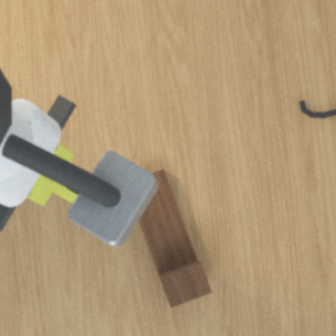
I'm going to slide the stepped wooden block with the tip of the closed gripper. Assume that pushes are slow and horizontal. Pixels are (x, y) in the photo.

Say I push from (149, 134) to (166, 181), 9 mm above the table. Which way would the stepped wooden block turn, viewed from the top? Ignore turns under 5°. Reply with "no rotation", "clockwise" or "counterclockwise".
no rotation
